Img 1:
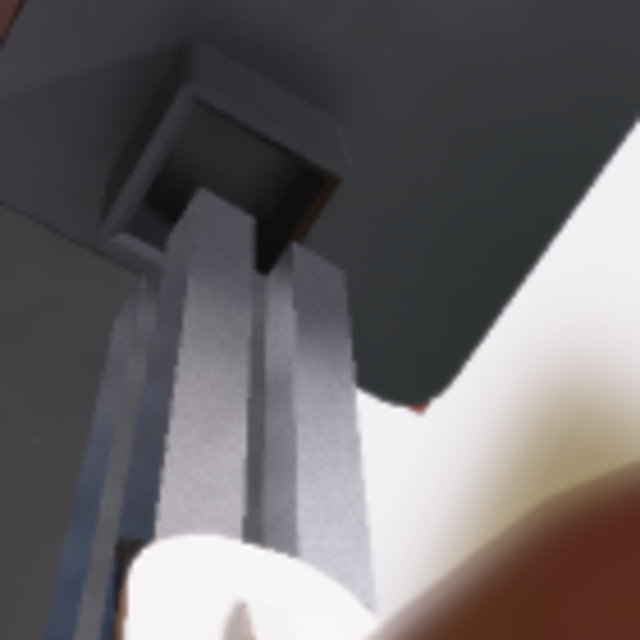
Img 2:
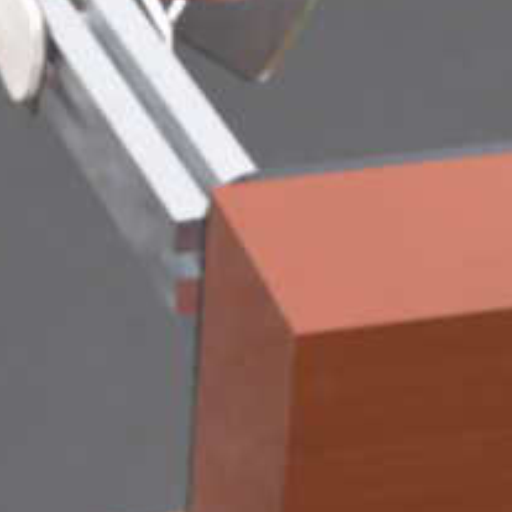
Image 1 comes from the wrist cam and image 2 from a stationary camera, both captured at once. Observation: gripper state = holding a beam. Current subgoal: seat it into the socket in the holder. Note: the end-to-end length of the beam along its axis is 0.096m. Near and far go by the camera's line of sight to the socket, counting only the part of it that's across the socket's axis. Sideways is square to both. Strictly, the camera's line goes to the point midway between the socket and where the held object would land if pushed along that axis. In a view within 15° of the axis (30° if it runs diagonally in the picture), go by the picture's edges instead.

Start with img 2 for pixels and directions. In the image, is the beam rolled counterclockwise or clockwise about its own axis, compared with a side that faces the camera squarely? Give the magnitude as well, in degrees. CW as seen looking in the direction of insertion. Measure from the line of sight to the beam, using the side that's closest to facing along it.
Counterclockwise, 30 degrees
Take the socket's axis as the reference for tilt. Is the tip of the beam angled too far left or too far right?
Too far right
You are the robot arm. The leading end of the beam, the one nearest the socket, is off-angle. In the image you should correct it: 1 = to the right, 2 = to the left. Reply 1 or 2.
2
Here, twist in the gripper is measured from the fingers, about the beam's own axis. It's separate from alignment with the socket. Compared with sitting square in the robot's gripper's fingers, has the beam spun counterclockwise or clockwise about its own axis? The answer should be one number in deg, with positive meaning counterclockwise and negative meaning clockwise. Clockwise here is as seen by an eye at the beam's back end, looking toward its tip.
-11
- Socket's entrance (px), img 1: (225, 208)
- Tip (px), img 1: (229, 295)
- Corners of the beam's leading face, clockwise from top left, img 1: (200, 186), (344, 271), (255, 397), (115, 318)
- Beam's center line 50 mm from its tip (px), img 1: (213, 517)
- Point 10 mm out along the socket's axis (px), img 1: (226, 234)
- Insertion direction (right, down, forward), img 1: [-0.05, -0.45, 0.89]
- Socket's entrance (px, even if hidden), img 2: (279, 350)
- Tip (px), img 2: (227, 259)
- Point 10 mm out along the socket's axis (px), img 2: (262, 320)
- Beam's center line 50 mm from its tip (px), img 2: (142, 134)
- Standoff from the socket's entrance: 30.5 mm
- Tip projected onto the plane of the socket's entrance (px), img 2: (279, 350)
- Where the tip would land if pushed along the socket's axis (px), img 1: (225, 208)
